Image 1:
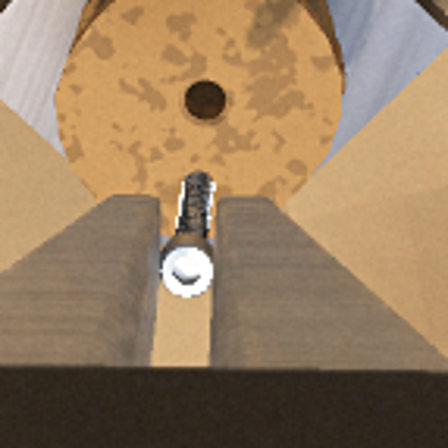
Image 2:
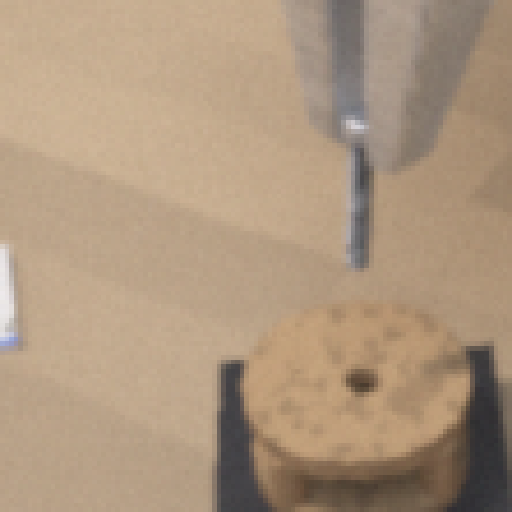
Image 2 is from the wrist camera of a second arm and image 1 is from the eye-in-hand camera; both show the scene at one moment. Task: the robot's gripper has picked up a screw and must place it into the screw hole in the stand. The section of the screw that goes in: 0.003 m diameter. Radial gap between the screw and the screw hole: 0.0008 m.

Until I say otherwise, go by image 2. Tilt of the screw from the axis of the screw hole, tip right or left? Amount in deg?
left, 4 deg
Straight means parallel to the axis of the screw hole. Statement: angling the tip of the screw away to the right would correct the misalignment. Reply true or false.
true
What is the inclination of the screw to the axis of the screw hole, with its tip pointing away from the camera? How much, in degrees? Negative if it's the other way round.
-5
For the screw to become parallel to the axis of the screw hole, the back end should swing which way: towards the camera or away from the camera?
towards
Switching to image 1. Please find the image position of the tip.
(198, 184)
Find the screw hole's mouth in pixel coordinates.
(205, 102)
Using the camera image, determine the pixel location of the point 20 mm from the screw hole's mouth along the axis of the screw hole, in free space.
(198, 178)
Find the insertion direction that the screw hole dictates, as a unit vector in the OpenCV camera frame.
[0.05, -0.20, 0.98]
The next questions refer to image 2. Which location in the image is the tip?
(357, 264)
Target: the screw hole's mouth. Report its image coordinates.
(362, 378)
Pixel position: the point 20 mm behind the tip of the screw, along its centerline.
(361, 133)
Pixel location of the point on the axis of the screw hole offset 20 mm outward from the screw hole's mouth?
(356, 276)
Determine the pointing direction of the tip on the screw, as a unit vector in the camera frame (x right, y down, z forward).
[-0.08, 0.75, 0.65]
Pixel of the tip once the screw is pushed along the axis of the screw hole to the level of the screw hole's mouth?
(364, 377)
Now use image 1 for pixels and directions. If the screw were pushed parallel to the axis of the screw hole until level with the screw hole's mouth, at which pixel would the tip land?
(206, 99)
